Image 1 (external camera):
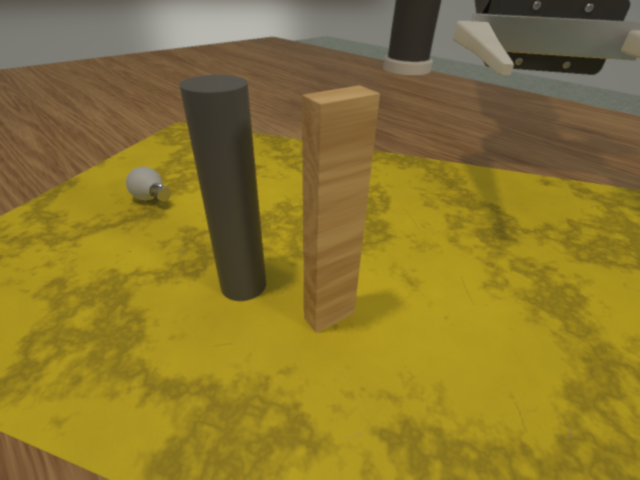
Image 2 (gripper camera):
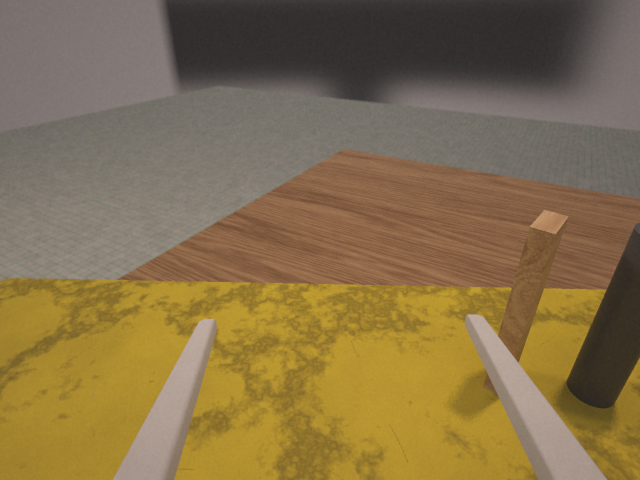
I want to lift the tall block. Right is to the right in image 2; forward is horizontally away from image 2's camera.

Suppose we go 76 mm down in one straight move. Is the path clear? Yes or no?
Yes
